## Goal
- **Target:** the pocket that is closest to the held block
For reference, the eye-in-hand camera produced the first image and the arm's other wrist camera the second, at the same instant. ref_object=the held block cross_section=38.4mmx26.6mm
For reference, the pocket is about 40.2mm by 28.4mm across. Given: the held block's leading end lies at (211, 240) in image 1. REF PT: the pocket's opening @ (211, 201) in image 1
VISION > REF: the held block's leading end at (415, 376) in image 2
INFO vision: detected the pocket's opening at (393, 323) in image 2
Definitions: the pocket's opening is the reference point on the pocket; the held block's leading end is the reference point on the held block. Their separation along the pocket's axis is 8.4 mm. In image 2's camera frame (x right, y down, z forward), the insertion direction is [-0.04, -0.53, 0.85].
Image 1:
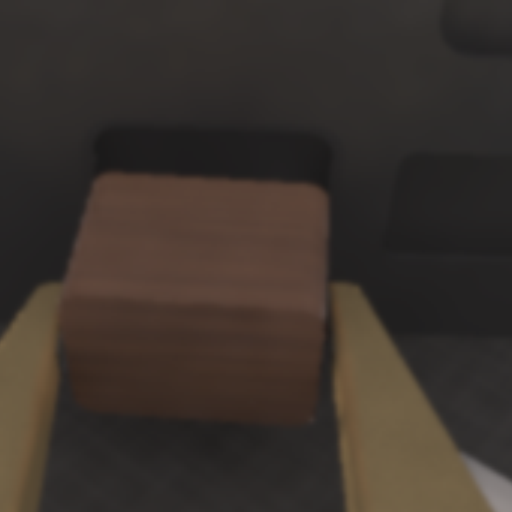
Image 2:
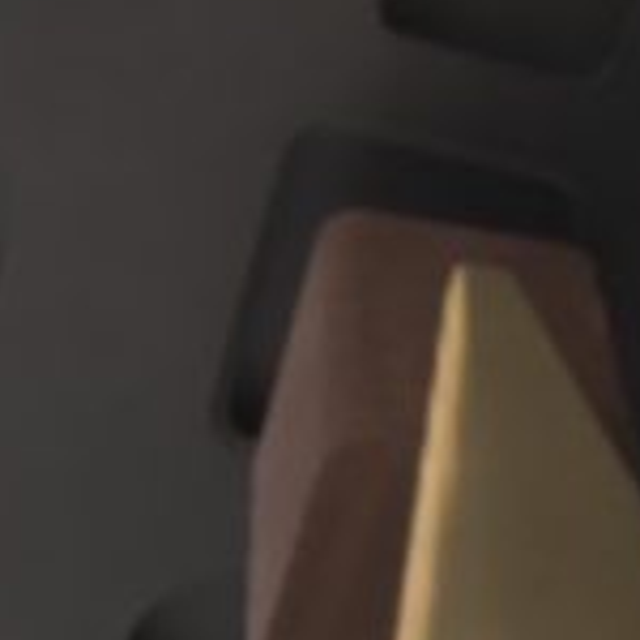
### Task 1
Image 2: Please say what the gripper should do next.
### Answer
Swing the held block's tail end 6 degrees toward the viewer, pivoting on its leading end. Roll it 2 degrees clockwise, as seen from its tail end. Move the held block 2 mm to the left. Then guide it straight in.
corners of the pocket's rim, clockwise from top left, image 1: (91, 127), (336, 136), (317, 266), (99, 260)
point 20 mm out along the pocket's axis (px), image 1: (210, 277)
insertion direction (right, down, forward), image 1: [0.00, -0.69, 0.72]
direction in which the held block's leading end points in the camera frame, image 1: [0.09, -0.72, 0.69]
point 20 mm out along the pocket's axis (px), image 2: (399, 451)
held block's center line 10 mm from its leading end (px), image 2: (421, 451)
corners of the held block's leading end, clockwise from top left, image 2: (327, 203), (604, 251), (487, 518), (248, 487)
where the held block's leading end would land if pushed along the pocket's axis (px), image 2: (412, 327)
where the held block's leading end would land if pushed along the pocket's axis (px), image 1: (211, 210)
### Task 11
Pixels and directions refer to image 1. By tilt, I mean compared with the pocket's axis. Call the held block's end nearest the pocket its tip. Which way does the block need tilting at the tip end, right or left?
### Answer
Left
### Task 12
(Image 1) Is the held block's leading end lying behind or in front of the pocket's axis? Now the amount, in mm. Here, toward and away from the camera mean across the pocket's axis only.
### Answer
2 mm behind
